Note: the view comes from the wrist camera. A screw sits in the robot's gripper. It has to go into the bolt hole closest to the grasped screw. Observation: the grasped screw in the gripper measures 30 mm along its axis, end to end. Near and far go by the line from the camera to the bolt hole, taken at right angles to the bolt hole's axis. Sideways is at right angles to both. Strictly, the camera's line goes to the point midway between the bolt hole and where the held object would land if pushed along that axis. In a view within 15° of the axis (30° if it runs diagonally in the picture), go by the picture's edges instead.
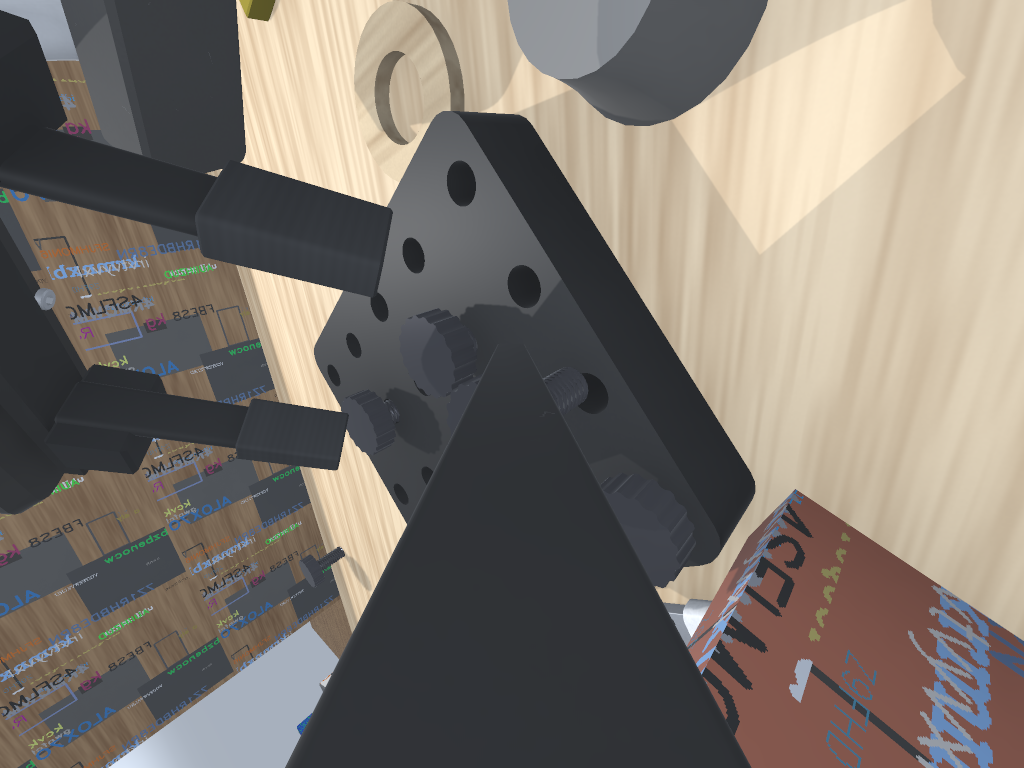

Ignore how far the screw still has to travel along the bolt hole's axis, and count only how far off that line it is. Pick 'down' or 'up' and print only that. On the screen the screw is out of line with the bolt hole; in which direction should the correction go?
down
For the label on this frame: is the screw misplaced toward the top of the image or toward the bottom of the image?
Top
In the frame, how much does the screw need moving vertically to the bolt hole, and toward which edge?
3.9 mm, toward the bottom edge
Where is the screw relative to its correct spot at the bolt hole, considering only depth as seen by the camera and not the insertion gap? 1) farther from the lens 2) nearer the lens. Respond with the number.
1
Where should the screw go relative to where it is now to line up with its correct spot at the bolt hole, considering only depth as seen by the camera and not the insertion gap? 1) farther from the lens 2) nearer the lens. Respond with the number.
2
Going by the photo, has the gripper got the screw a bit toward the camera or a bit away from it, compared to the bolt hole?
A bit away from the camera, 1.9 mm.
